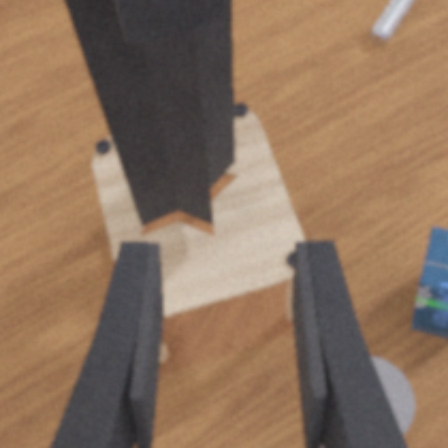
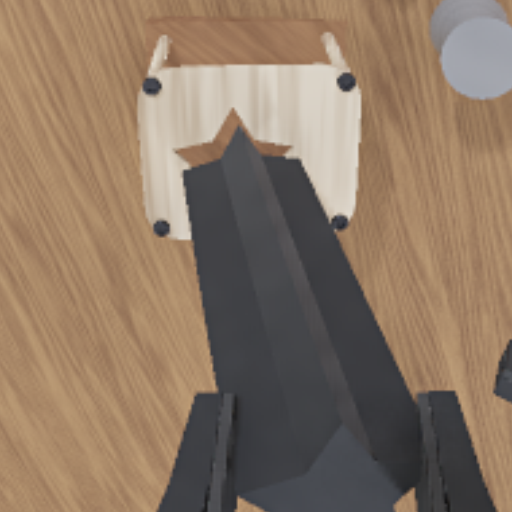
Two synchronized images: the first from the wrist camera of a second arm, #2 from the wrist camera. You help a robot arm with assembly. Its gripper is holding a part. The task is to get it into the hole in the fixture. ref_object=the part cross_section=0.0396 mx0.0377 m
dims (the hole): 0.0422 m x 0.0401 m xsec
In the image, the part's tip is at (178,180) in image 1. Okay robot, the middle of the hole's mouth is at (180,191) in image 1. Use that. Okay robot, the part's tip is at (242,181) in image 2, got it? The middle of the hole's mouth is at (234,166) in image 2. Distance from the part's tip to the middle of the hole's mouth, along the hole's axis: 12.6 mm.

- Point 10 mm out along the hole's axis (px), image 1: (177,177)
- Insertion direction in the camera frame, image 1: [0.04, 0.52, 0.85]
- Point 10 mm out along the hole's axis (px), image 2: (234,178)
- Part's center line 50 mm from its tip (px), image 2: (264,257)
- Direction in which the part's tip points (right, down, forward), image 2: [-0.22, -0.55, 0.81]
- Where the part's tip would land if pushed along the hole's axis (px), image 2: (241,166)
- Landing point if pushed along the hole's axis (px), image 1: (182,197)
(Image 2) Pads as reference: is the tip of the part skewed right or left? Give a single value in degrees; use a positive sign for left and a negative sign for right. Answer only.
12
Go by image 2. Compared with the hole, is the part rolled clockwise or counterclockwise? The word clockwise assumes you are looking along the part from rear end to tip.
Counterclockwise
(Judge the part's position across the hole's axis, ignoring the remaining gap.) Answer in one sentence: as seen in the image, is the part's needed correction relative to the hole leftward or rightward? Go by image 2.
Its needed correction is leftward.
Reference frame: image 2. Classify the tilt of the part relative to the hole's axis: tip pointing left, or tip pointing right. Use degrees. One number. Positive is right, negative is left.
-6
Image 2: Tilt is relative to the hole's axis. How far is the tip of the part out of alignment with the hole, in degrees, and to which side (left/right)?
6 degrees, left
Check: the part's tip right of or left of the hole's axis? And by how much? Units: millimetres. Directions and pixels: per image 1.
Right, 0.1 mm
